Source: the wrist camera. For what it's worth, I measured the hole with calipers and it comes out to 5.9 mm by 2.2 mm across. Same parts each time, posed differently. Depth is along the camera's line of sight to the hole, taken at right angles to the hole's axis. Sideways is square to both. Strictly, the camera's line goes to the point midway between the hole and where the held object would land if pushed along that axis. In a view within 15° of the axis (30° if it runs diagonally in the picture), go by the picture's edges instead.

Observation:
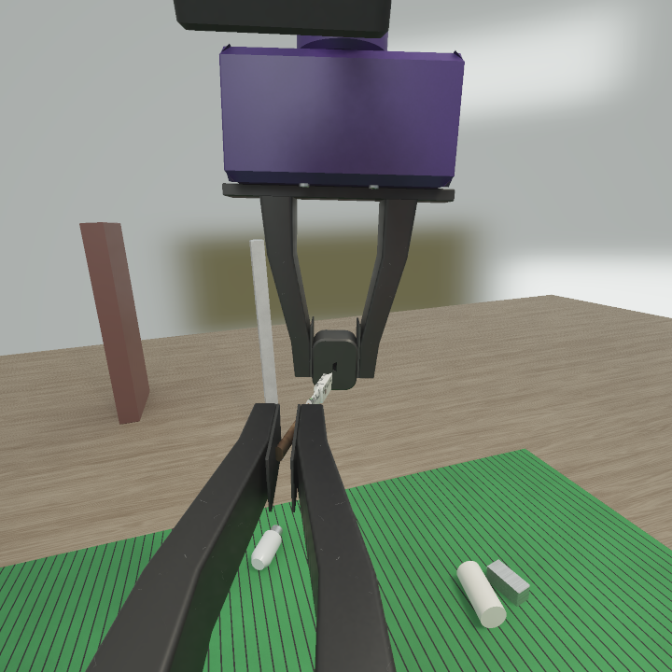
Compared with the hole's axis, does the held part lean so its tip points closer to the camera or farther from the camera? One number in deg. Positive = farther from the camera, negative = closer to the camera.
0.1
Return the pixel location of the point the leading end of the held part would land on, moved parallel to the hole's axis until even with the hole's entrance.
[331, 359]
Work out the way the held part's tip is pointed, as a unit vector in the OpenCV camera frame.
[0.26, -0.32, 0.91]

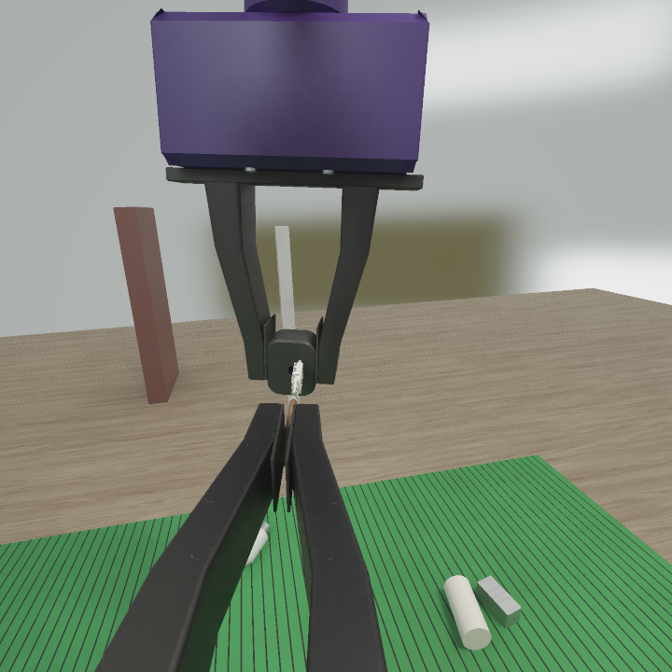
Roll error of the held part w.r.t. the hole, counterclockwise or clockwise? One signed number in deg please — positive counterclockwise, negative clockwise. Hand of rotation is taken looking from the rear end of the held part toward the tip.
0.0
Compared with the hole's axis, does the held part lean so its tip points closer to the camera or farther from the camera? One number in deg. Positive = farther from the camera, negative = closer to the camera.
-3.3
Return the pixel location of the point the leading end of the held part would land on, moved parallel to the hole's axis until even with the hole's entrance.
[300, 361]
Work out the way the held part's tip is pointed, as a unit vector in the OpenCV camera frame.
[0.00, -0.45, 0.89]

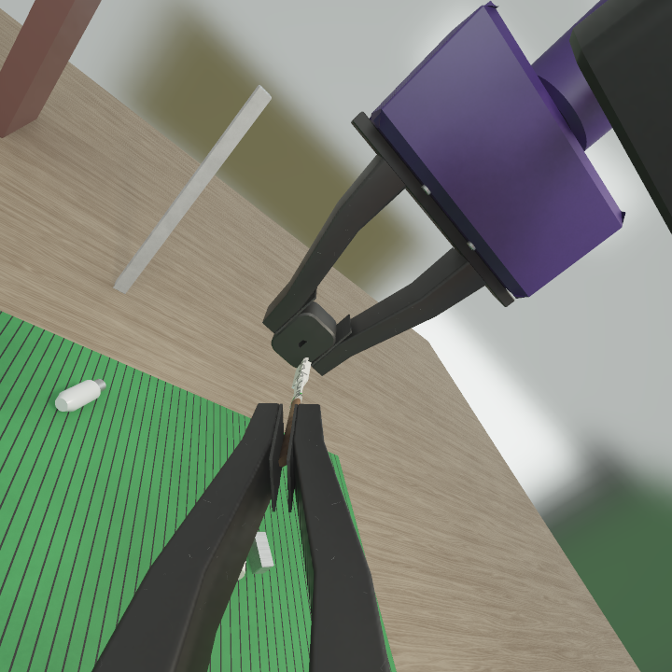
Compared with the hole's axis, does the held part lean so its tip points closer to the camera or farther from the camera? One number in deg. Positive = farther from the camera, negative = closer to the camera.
0.0
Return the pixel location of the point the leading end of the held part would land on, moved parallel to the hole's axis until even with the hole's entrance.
[307, 345]
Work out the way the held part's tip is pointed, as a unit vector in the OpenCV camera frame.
[0.04, -0.48, 0.87]

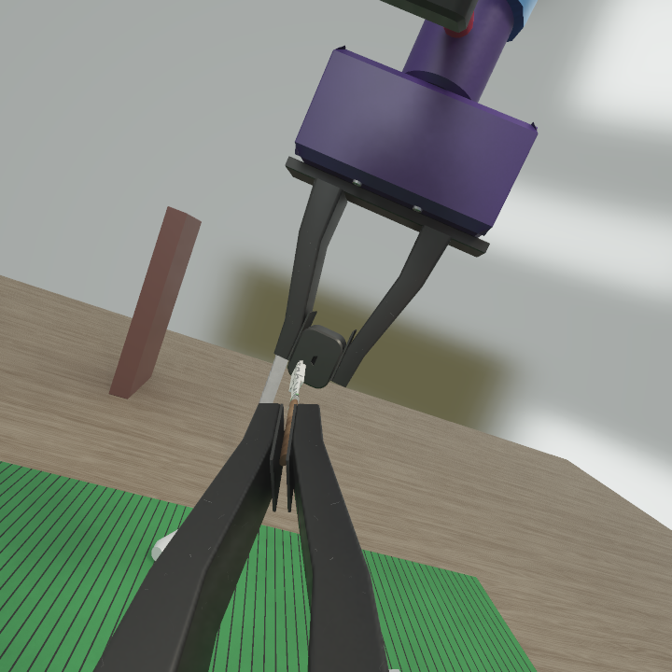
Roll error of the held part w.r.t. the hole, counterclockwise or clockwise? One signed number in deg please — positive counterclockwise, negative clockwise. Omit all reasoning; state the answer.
-3.3
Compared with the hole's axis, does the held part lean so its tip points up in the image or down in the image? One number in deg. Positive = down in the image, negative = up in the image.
-18.4
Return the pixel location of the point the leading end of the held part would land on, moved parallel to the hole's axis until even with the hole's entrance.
[309, 355]
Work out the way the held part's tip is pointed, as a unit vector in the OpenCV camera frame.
[0.00, -0.45, 0.89]
